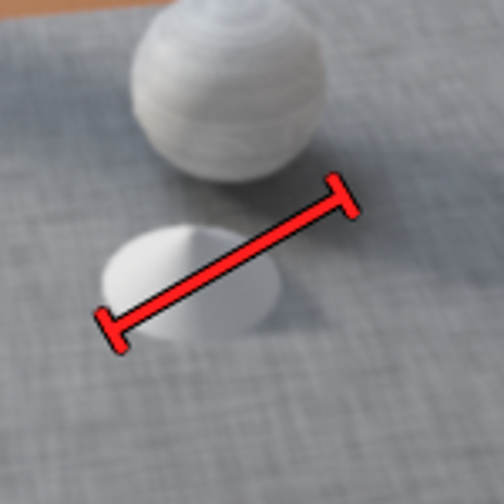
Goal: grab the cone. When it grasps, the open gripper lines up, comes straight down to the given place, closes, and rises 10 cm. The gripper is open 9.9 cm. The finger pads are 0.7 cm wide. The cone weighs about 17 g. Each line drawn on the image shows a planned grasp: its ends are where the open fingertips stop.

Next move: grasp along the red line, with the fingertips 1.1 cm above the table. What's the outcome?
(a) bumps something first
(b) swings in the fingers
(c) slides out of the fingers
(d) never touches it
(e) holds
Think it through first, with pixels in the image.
Open fingertips: [111, 330] and [342, 195]
Way in: clear.
The fingers overlap it by 0.6 cm from their tips.
They meet a corner or a slope.
That's too steep for friction to hold.
Answer: c
